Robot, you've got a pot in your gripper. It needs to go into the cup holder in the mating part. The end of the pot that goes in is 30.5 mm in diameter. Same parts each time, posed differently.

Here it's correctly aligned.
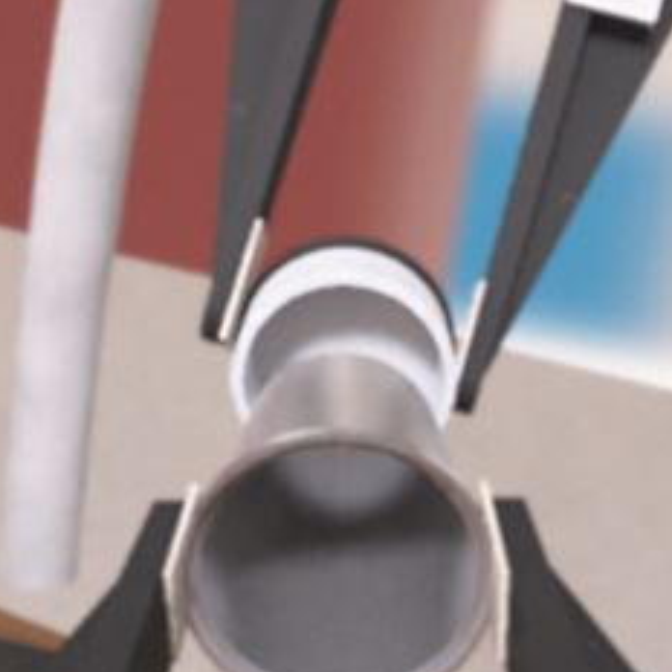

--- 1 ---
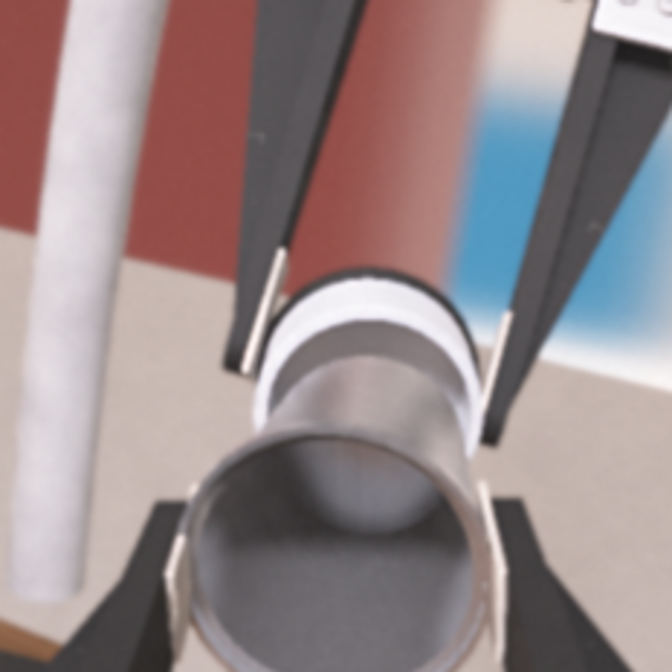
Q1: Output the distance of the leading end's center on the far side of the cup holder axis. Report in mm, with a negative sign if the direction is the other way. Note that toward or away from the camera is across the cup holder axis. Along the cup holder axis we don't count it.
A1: -4
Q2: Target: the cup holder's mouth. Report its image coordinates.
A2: (368, 416)
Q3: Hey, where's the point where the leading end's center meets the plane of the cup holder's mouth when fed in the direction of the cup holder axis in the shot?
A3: (367, 395)

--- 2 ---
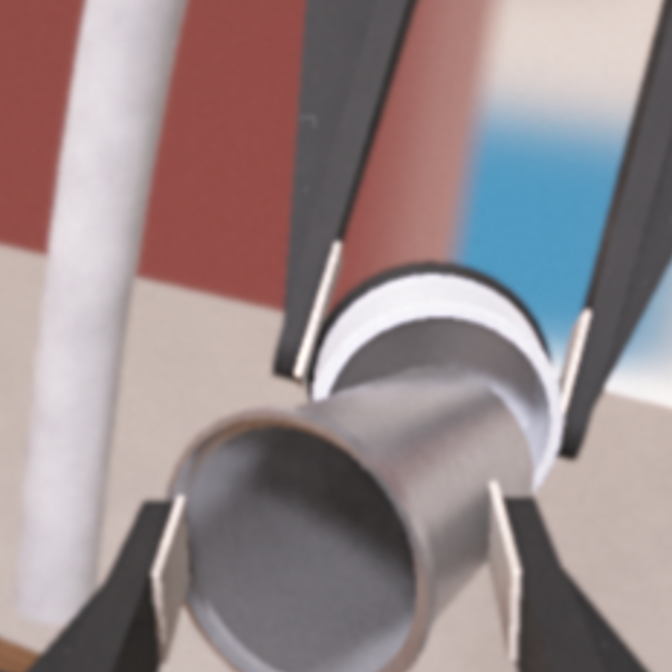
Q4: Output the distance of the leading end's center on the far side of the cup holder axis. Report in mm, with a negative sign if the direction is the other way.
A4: 3
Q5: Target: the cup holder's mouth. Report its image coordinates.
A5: (436, 425)
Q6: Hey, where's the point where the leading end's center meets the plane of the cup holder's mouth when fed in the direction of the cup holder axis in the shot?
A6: (437, 441)

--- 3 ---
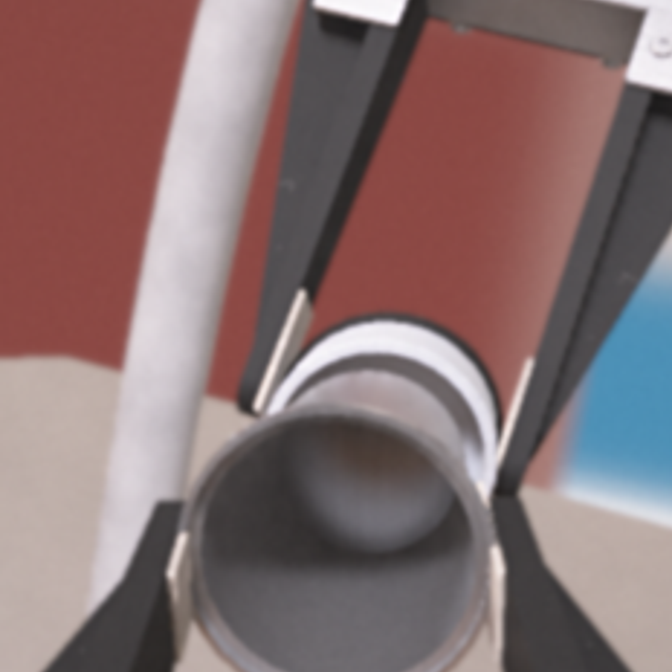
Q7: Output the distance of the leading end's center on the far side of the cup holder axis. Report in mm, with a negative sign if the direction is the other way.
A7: -3
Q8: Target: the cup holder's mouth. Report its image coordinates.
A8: (377, 456)
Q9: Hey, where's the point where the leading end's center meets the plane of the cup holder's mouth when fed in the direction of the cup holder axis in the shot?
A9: (377, 441)

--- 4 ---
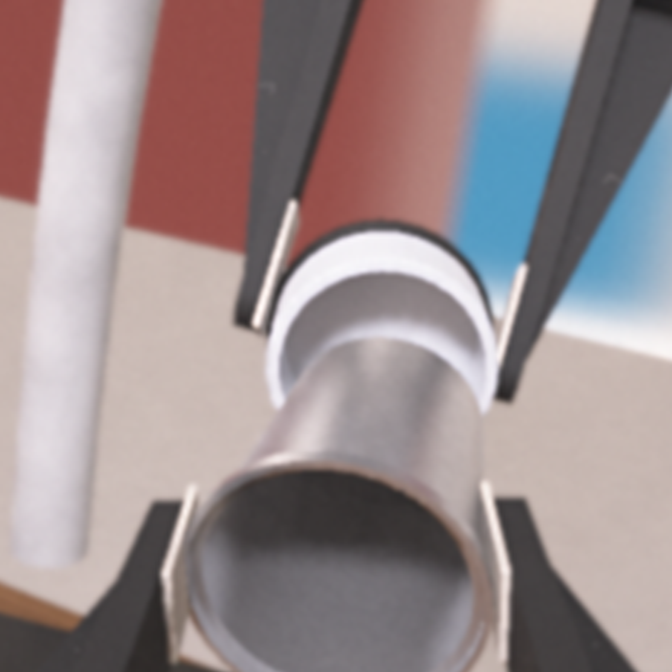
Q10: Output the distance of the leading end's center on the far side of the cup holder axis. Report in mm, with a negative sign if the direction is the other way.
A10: 0
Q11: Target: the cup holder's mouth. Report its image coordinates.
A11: (382, 371)
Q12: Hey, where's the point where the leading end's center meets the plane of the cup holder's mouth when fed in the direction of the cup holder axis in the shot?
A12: (382, 369)

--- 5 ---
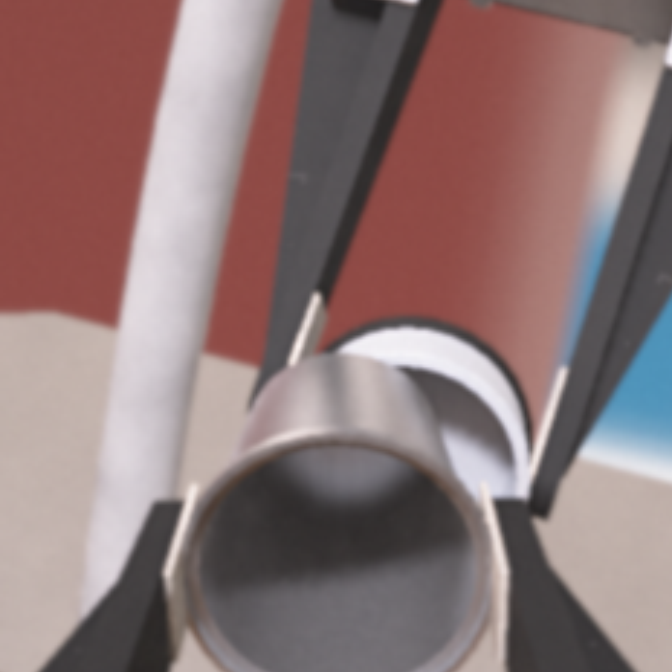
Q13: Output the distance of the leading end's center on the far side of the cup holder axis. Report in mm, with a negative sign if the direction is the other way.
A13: -3
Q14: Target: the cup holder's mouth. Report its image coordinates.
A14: (401, 476)
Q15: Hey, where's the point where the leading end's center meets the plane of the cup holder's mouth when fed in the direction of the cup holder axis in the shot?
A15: (343, 439)

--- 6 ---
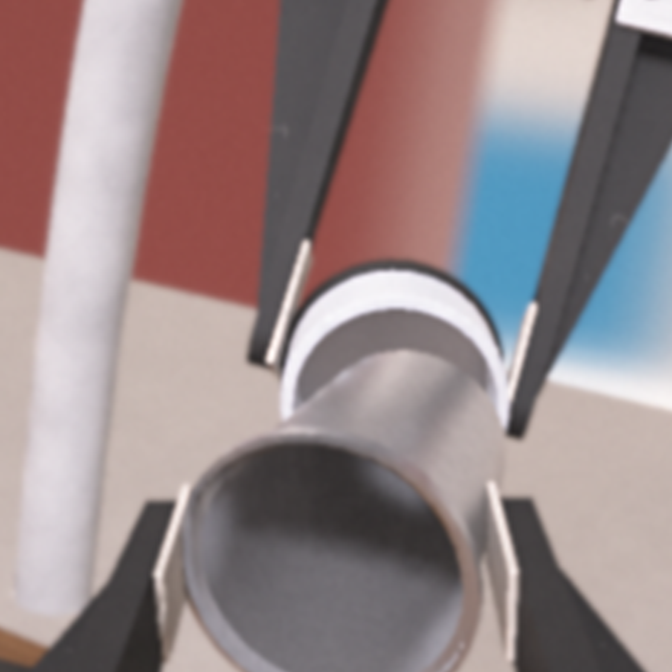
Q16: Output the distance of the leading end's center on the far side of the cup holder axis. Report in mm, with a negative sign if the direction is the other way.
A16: -3
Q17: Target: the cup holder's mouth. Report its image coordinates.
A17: (394, 407)
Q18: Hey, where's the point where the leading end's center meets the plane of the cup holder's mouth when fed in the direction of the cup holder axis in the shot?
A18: (403, 390)

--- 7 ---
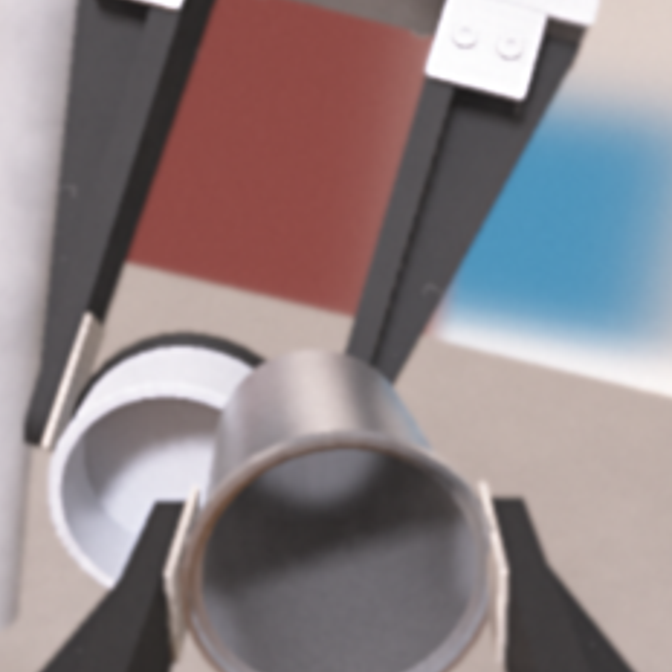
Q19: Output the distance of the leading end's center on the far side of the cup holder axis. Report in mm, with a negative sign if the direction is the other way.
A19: -17
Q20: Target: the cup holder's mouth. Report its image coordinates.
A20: (172, 500)
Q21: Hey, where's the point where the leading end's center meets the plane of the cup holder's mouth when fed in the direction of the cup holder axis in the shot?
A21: (313, 435)
